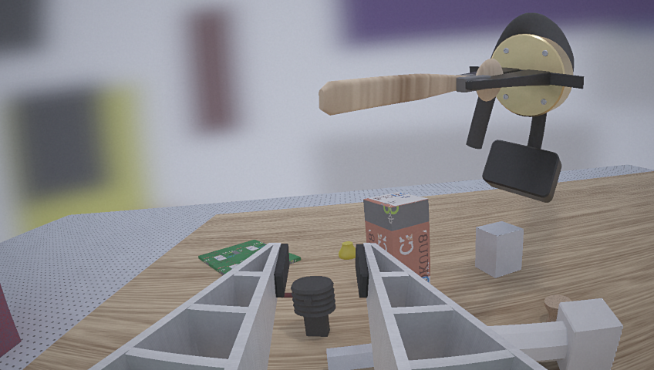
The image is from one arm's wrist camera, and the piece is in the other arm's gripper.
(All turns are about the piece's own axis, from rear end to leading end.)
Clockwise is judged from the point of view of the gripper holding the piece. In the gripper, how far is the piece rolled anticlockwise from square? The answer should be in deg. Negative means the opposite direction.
5

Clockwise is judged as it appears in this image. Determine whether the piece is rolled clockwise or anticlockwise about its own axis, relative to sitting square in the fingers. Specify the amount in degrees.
clockwise, 5°

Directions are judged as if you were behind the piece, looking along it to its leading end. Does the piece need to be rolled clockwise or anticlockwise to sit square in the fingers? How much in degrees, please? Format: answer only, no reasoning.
clockwise, 5°
